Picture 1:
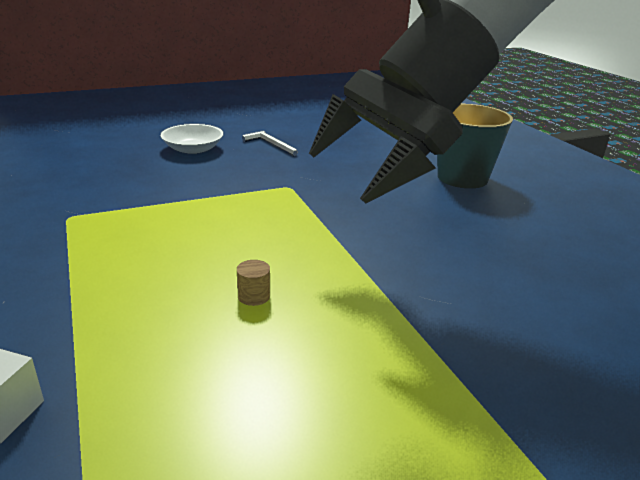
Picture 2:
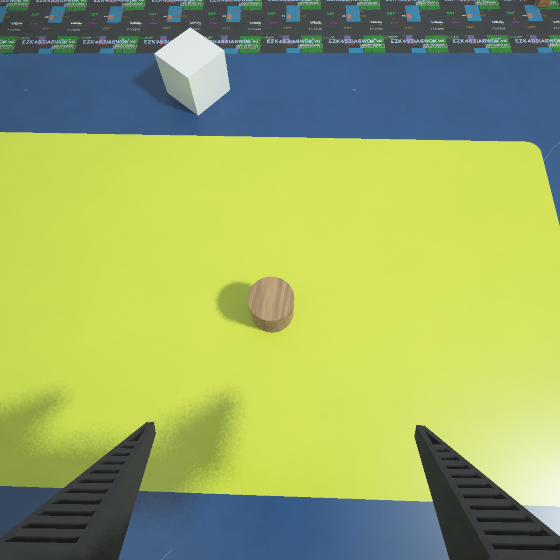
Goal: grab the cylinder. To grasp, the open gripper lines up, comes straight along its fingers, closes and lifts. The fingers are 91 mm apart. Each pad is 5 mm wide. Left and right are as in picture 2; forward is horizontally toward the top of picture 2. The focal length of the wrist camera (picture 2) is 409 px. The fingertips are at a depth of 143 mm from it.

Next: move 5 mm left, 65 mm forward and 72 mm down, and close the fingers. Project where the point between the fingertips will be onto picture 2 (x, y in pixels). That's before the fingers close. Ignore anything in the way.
(275, 312)

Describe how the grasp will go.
It's held firmly, and lifts cleanly.

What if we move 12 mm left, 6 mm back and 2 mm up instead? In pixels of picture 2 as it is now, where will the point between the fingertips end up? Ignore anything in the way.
(249, 447)

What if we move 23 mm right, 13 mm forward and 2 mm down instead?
(346, 391)
